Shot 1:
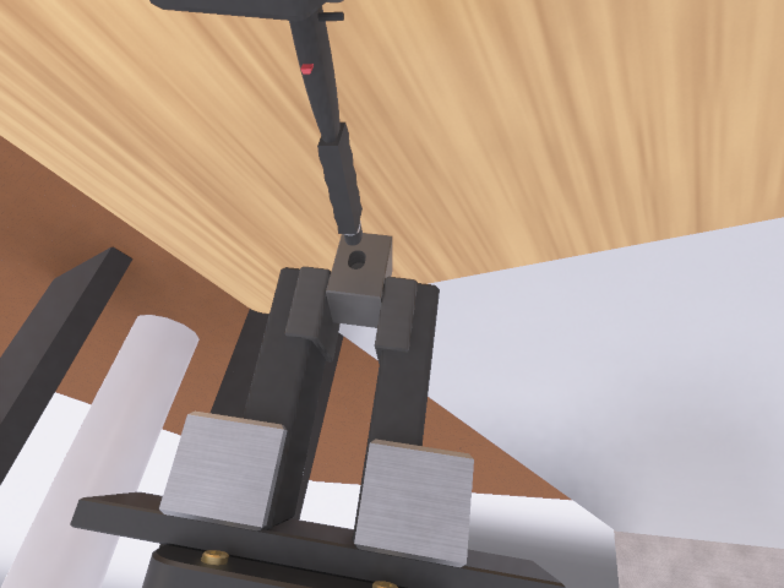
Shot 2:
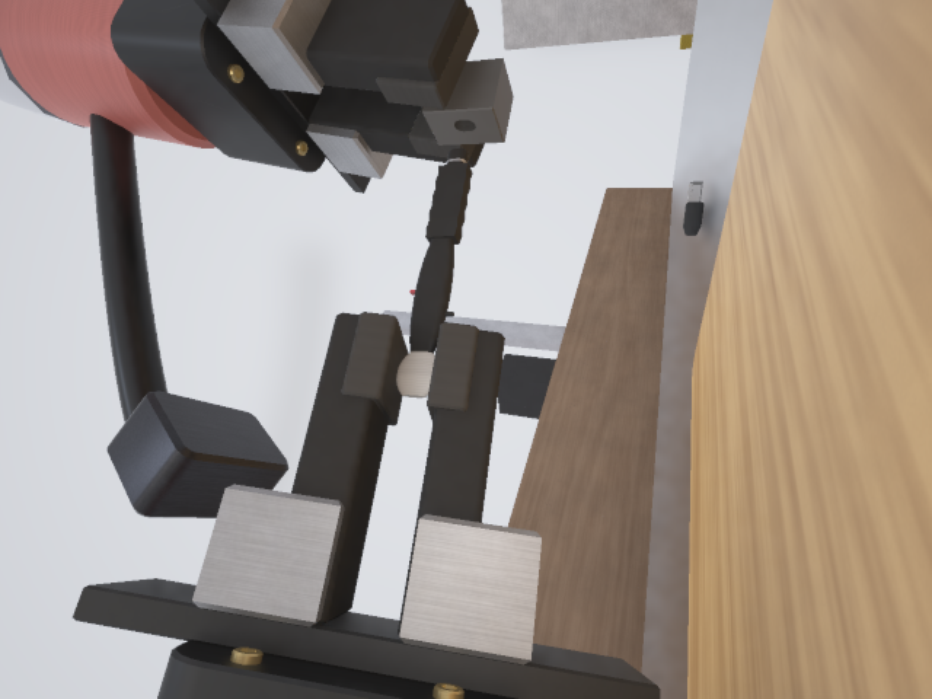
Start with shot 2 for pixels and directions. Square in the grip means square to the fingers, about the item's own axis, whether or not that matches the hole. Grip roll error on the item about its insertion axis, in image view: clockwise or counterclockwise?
counterclockwise
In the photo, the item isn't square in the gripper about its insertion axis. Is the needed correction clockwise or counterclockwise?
Clockwise
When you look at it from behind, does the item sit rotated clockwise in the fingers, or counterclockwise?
counterclockwise
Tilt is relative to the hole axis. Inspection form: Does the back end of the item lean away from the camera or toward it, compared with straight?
The back end leans 6.5° toward the camera.
